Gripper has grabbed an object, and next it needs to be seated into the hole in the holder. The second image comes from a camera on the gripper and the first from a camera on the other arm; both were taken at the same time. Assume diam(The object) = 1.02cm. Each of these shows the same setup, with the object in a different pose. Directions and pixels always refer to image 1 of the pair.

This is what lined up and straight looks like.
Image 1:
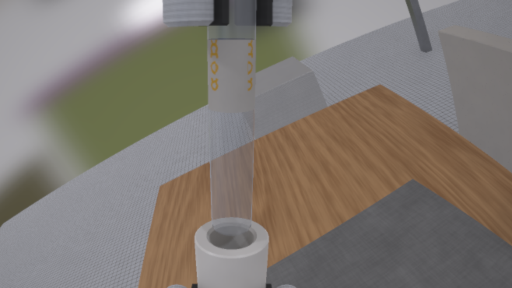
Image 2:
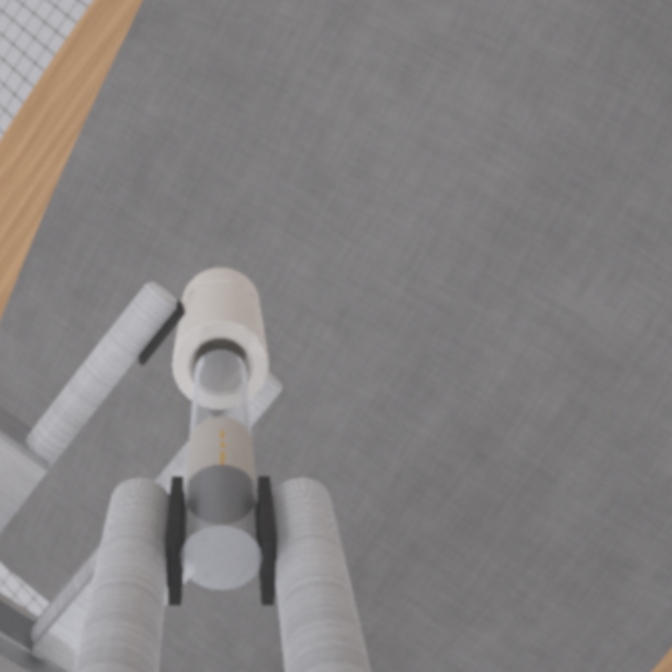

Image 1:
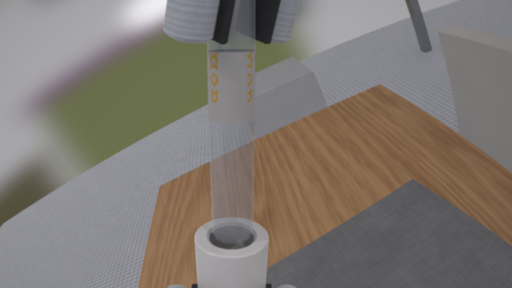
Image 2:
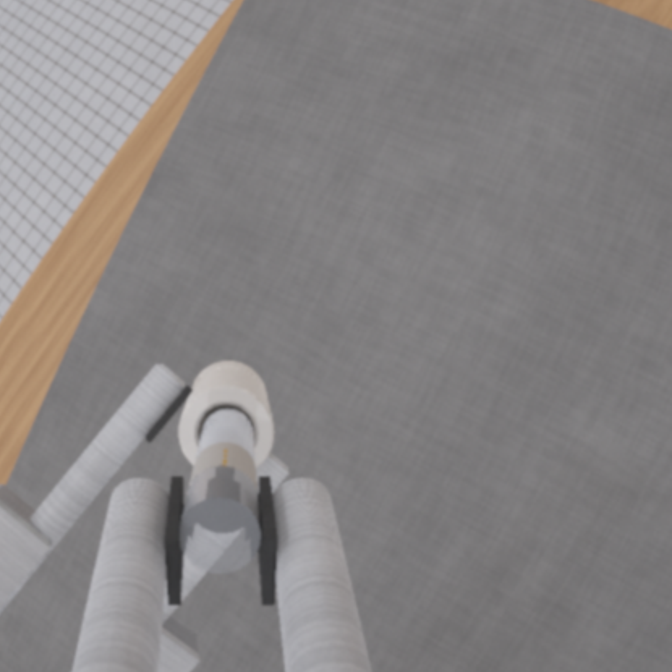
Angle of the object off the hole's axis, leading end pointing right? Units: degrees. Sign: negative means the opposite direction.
0.4
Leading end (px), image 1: (232, 234)
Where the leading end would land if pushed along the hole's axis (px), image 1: (232, 234)
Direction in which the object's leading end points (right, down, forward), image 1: [0.01, 0.88, 0.48]

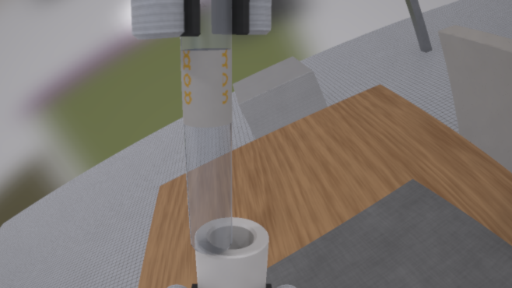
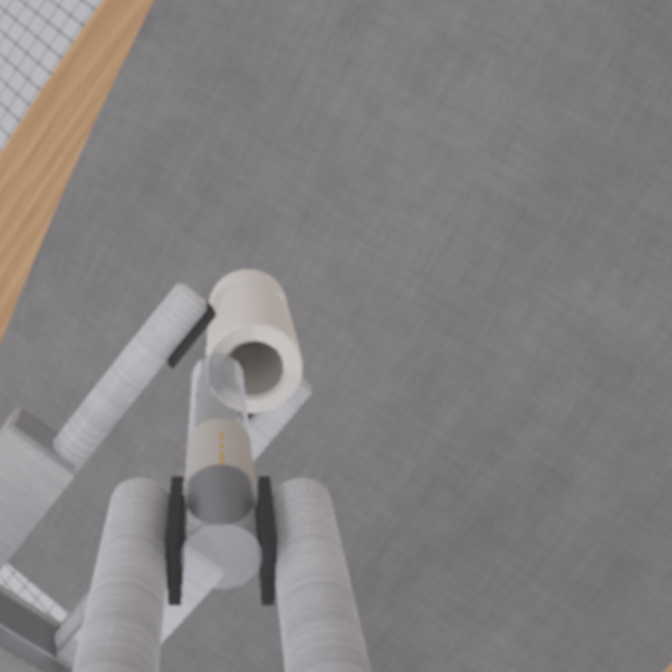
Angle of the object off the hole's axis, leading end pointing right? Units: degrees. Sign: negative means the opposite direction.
0.2
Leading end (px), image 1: (211, 244)
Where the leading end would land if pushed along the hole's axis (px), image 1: (211, 246)
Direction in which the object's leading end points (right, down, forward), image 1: [0.00, 0.89, 0.46]
